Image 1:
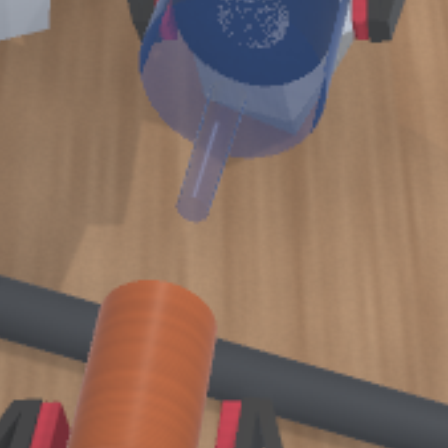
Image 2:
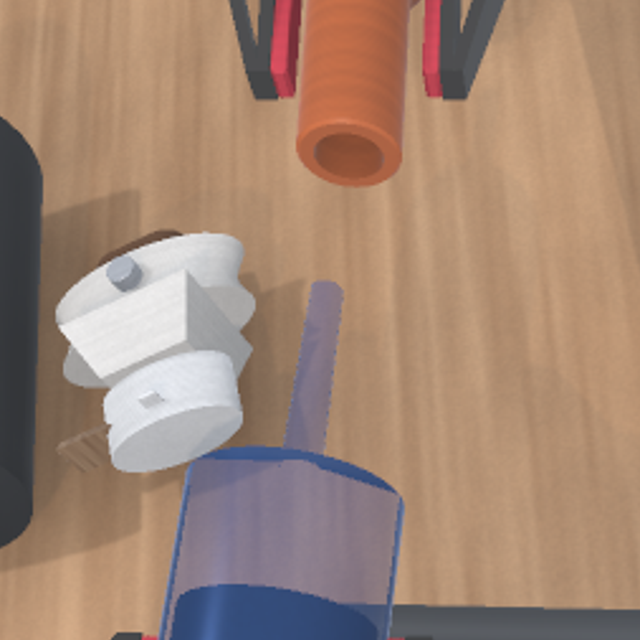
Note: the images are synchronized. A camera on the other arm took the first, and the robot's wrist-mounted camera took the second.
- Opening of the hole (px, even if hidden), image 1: (158, 321)
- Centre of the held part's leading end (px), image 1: (192, 209)
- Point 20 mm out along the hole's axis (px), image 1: (184, 195)
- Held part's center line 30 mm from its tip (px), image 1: (241, 52)
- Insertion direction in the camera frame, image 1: [0.01, 0.76, -0.65]
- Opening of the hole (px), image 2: (349, 156)
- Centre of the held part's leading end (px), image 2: (327, 289)
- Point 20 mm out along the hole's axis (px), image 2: (338, 315)
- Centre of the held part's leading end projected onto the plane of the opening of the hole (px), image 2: (336, 153)
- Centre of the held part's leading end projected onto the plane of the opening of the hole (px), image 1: (171, 318)
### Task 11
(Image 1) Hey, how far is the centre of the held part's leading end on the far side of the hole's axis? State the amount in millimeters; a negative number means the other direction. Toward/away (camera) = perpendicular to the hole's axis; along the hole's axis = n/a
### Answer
-0.8
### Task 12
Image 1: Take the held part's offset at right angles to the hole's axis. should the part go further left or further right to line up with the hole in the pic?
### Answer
further left
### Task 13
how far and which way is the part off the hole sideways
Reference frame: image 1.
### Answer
1.1 mm right
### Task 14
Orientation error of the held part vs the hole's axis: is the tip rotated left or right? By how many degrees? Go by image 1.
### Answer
Left, 4 degrees
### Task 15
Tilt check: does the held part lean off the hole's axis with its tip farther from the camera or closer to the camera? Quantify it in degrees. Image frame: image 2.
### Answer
Closer, 1 degree
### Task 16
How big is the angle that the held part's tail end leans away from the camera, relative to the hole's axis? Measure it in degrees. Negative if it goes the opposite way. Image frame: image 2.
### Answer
+1
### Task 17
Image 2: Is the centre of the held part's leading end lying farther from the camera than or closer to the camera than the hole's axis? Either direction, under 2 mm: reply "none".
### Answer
none
